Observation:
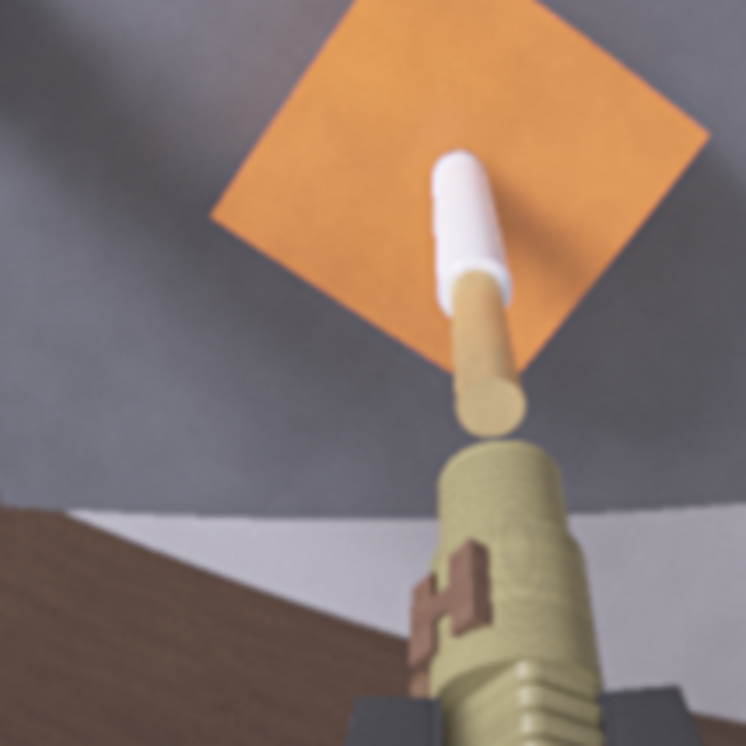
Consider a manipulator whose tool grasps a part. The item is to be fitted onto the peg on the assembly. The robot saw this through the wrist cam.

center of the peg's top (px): (491, 407)
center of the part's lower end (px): (500, 484)
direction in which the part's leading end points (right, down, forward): [0.02, -0.47, 0.88]
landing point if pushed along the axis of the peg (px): (489, 395)

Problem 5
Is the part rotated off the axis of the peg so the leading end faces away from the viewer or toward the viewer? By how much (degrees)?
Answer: toward, 10°

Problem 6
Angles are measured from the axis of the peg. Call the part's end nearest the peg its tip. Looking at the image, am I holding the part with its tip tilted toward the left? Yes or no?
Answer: No

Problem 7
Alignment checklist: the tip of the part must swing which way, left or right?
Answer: left

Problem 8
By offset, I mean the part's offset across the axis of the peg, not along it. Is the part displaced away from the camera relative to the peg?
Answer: No

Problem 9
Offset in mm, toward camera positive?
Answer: 3 mm

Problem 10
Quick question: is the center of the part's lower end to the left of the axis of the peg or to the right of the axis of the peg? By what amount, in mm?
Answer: 0 mm

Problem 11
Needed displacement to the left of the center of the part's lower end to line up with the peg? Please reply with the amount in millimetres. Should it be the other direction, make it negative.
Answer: 0
